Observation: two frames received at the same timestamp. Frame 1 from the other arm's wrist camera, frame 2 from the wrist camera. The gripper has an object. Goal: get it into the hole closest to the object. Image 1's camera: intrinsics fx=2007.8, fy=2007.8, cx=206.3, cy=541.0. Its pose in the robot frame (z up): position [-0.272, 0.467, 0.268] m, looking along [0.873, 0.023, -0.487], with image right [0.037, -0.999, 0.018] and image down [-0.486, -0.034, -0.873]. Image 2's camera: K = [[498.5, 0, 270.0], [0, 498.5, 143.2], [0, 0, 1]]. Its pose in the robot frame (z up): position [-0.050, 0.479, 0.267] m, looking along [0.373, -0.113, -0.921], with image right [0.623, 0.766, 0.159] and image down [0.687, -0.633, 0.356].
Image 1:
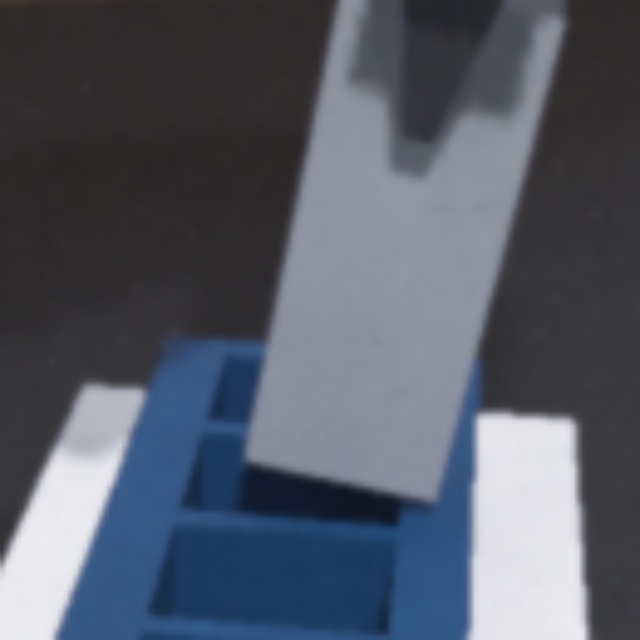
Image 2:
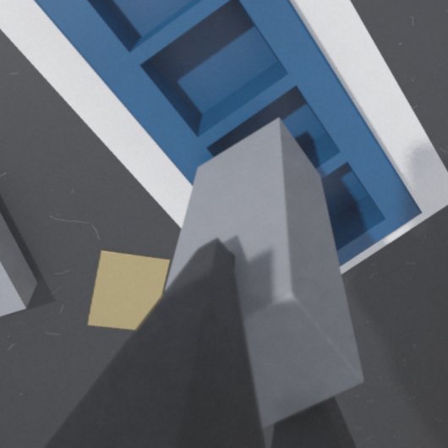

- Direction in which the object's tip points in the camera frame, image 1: [-0.17, 0.83, 0.53]
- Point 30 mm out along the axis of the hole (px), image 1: (304, 300)
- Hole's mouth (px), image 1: (296, 477)
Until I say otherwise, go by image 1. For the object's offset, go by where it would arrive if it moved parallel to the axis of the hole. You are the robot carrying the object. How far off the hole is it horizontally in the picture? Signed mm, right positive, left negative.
+7 mm
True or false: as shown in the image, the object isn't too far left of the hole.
True
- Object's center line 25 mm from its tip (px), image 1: (379, 303)
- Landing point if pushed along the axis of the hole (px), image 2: (256, 163)
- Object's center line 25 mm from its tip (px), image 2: (258, 215)
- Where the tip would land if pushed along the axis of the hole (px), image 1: (343, 479)
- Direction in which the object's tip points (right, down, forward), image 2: [-0.01, -0.41, 0.91]
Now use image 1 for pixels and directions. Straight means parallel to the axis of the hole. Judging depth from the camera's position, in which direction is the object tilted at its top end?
Toward the camera's position
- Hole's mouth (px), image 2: (275, 149)
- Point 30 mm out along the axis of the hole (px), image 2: (294, 192)
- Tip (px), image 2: (259, 171)
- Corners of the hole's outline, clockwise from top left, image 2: (206, 147), (296, 85), (340, 151), (255, 209)
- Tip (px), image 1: (345, 446)
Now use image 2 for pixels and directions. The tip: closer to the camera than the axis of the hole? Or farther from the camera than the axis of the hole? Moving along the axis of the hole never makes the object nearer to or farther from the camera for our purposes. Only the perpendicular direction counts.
Farther
